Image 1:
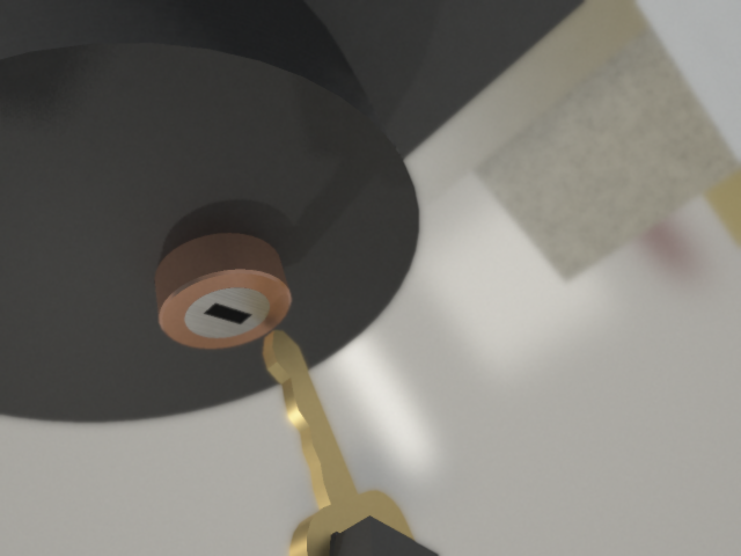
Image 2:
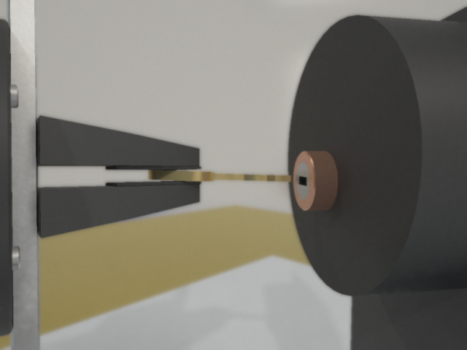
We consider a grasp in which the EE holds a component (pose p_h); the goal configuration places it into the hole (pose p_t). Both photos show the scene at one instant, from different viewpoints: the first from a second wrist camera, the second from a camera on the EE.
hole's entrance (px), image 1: x=228, y=313
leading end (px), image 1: x=273, y=334
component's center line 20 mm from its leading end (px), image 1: x=319, y=451
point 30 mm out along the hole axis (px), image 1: x=270, y=517
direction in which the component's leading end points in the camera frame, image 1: [-0.41, -0.82, 0.40]
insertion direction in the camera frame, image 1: [-0.32, -0.76, 0.56]
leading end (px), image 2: x=290, y=178
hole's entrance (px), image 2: x=302, y=180
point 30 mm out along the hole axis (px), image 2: x=211, y=181
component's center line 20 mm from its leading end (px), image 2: x=234, y=177
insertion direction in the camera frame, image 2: [0.99, -0.01, 0.15]
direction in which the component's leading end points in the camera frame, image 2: [1.00, 0.03, -0.04]
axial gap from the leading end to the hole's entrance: 1.3 mm
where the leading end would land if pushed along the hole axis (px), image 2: x=293, y=178
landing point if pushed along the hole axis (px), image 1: x=271, y=327

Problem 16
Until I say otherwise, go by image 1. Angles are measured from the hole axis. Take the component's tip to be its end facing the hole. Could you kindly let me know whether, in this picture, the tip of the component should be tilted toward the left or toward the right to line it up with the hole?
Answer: The tip should be tilted toward the right.

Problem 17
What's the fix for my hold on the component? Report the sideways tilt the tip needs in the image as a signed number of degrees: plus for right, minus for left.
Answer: 6°

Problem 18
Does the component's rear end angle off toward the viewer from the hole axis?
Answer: no

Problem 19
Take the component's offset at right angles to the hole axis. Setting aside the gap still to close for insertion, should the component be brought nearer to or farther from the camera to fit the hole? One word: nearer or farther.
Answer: nearer

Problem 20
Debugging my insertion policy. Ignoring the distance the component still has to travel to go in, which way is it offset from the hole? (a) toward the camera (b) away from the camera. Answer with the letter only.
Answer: b

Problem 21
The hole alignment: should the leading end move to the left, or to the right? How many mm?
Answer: 6.0 mm left

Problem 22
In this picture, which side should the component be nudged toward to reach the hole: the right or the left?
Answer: It should be nudged toward the left.
